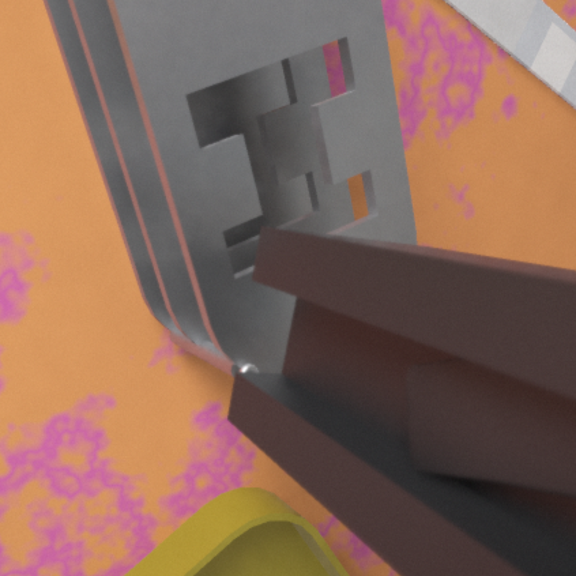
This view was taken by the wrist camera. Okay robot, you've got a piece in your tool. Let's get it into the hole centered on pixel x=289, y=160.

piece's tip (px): [329, 332]
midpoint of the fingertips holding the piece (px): [476, 417]
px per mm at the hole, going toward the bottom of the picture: 4.9
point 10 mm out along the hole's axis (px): [318, 158]
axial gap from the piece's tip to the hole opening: 19 mm
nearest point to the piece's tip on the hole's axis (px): [348, 156]

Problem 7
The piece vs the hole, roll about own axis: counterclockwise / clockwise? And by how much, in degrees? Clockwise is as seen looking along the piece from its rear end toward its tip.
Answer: 27° clockwise

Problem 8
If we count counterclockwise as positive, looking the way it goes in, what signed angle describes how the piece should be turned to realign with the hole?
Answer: 27°

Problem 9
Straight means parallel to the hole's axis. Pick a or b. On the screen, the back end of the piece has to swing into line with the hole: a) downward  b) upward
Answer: b

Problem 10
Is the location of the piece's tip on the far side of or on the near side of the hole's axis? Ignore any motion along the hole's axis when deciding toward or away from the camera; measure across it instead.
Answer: far side

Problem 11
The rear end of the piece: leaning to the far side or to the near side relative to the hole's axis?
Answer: near side

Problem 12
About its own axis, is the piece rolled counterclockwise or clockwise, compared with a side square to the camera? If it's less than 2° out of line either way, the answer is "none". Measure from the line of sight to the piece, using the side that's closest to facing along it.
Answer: counterclockwise

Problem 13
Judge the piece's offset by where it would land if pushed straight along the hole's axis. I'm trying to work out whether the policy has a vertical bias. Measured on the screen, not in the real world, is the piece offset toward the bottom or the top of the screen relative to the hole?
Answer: Bottom
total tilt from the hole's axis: 5°
